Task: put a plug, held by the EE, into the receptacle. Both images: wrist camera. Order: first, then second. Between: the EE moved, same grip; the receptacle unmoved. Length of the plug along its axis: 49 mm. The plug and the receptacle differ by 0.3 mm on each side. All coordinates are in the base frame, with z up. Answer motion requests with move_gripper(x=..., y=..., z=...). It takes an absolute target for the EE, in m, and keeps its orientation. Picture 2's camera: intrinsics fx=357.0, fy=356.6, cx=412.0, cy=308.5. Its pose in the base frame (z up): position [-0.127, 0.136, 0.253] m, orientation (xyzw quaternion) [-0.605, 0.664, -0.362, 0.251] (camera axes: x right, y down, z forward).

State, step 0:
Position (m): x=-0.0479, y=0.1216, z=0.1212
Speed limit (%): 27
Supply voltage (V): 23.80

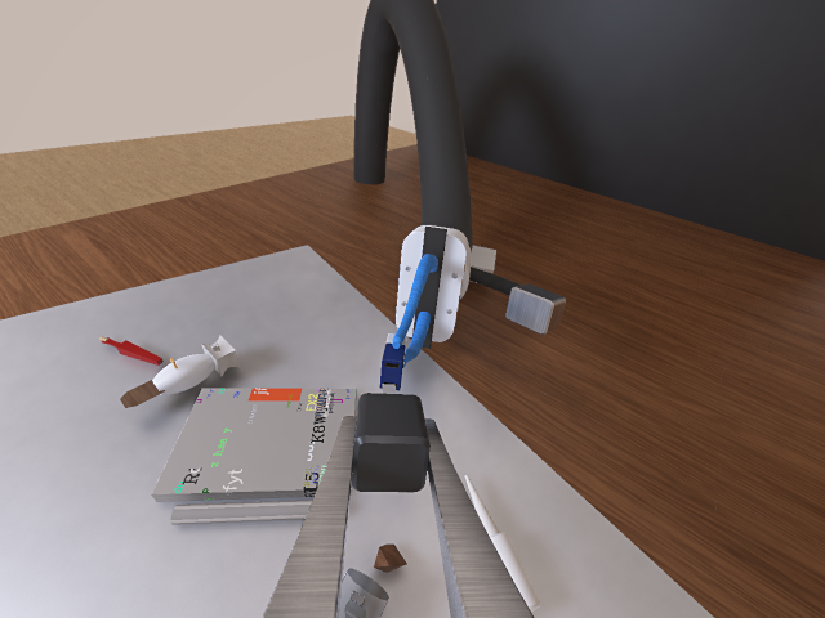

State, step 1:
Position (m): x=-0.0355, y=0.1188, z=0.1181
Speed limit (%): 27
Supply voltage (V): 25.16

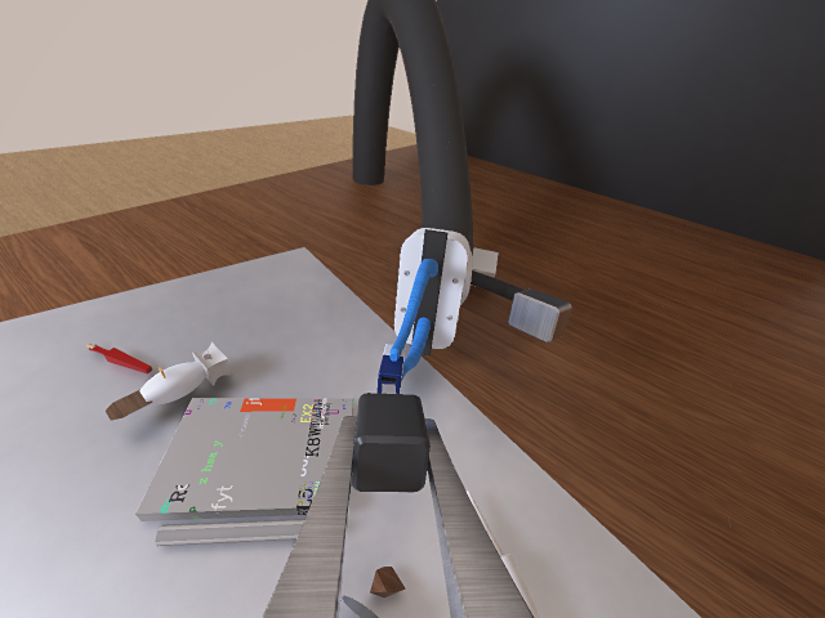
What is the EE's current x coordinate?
-0.0355
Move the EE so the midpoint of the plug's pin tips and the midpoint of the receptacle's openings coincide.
move_gripper(x=-0.0307, y=0.1180, z=0.1171)
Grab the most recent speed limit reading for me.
27%
